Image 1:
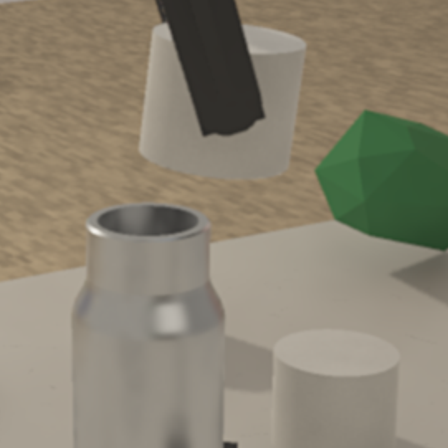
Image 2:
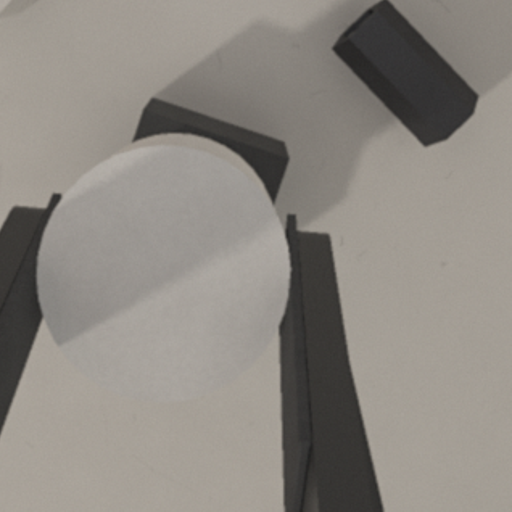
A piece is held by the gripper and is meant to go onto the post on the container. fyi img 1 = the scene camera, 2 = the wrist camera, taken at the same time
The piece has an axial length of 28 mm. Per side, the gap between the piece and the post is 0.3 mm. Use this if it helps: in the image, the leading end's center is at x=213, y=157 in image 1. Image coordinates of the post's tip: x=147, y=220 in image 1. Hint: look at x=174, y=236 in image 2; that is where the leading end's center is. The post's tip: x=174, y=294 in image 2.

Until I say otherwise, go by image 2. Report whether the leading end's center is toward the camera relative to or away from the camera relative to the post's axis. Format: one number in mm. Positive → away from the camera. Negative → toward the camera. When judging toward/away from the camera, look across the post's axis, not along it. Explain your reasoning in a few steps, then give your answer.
Image 2: leading end at x=174, y=236, post at x=174, y=294
Image 1: leading end at x=213, y=157, post at x=147, y=220
Let g be the gap along the axis, d the offset away from image 2's camera, and s the offset to the right in image 2
s ≈ -2.0 mm
In image 2 it looks -8.7 mm out along the axis: 0.34 g + 0.94 d + 0.02 s = -8.7
In image 1 it looks 14.0 mm out along the axis: 0.95 g + 0.01 d - 0.31 s = 14.0
Solving: g = 14.2 mm, d = -14.4 mm
Answer: -14.4

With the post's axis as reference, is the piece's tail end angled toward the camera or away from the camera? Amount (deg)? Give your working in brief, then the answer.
Leading end at x=174, y=236
20 mm back along its center line: x=167, y=261
If it were straight, that would be at x=165, y=277
The difference has a component of 16.0 px toward the camera
At about 7.2 px/mm, that's 16.0 / 7.2 = 2.2 mm
Its tail end leans asin(2.2 / 20) = 6° that way, so its leading end points away from the camera
Answer: Toward, 6°
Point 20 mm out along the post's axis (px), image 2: x=166, y=339
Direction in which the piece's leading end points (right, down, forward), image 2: [-0.03, 0.07, 1.00]
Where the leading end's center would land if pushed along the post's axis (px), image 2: x=180, y=213
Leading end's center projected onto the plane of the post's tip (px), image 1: x=212, y=218

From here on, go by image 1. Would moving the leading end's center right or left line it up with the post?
Left
